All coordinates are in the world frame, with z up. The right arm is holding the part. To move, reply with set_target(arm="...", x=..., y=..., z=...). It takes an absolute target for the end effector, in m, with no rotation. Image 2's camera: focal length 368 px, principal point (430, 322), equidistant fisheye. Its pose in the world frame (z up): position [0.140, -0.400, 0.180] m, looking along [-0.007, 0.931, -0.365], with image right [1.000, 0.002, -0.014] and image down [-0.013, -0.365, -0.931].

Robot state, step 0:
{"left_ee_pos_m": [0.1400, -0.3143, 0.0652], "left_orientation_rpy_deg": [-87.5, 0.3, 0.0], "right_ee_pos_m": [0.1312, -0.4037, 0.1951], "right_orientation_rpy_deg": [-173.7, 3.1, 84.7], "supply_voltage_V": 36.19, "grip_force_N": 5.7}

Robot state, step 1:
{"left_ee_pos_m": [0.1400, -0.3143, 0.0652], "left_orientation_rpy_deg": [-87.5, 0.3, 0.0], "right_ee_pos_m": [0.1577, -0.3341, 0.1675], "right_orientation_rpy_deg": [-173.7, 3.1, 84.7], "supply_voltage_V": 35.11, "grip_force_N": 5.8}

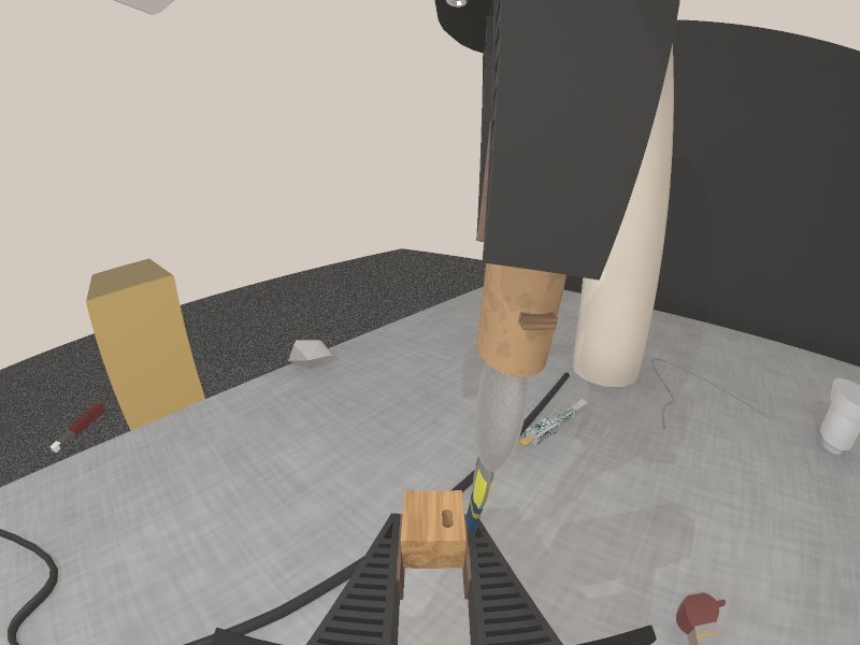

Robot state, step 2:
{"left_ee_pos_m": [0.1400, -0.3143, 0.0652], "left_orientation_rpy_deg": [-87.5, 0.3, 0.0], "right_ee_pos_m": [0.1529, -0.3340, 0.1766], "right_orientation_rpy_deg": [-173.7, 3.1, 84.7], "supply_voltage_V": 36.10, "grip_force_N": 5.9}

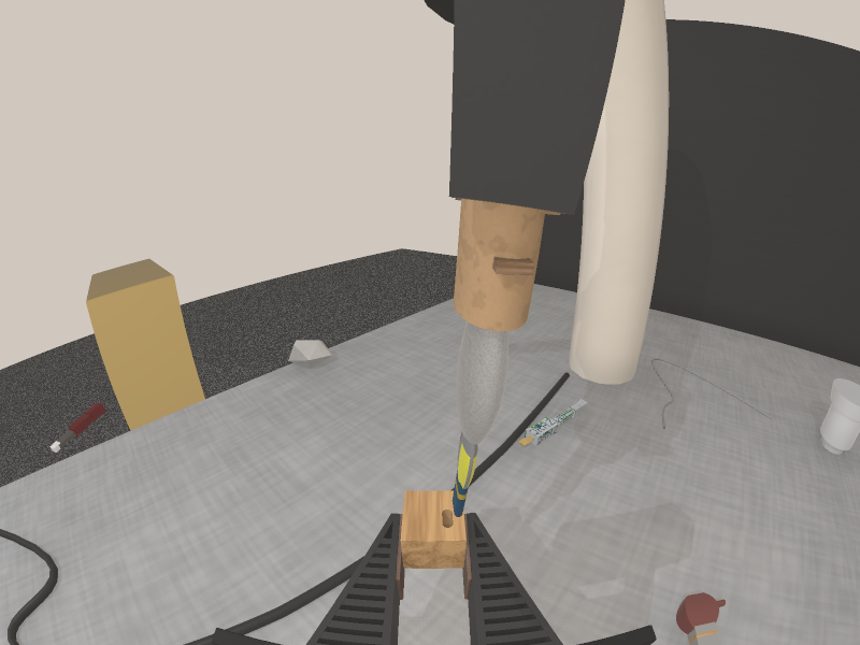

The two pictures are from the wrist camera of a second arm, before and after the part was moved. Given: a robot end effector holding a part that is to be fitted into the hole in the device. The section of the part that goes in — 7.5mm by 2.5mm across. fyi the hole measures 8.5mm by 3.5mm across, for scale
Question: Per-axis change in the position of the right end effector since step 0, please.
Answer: [0.0217, 0.0697, -0.0185]

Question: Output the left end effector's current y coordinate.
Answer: -0.3143
